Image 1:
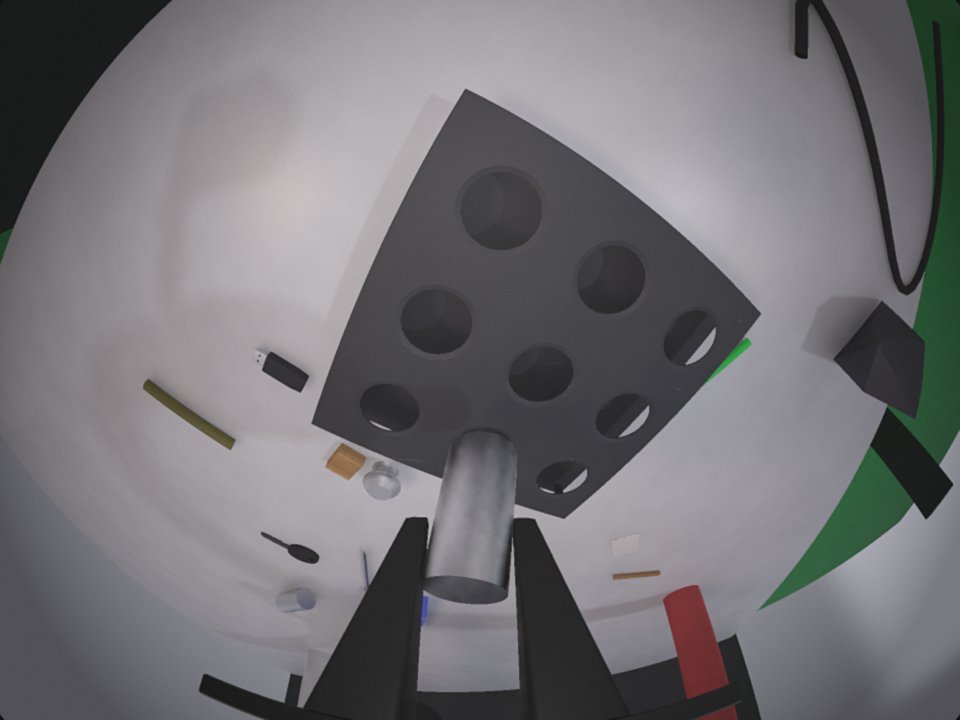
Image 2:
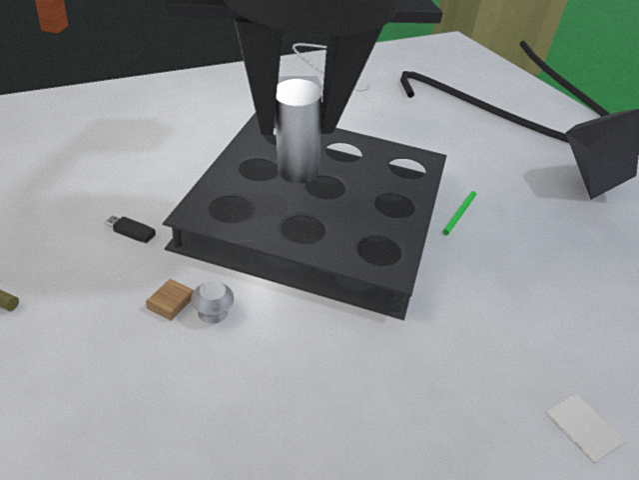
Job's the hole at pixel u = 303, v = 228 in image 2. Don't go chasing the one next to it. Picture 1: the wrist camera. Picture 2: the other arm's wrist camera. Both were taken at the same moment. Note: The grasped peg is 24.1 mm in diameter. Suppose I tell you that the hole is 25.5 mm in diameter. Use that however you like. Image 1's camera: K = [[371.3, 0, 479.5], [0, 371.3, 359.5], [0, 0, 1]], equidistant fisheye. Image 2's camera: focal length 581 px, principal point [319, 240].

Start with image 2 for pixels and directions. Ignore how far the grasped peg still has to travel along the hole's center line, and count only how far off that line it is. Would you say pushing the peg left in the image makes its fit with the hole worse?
Yes
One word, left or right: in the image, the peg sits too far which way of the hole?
left
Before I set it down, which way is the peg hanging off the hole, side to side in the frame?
Left
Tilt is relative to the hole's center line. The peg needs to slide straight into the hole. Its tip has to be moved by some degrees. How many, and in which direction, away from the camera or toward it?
6 degrees, toward the camera.
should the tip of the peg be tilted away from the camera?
no
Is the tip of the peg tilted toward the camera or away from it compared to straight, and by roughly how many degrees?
Away from the camera, 6°
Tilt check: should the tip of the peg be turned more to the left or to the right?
left
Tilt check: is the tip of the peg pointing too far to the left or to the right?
right
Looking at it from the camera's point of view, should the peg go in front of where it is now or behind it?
front
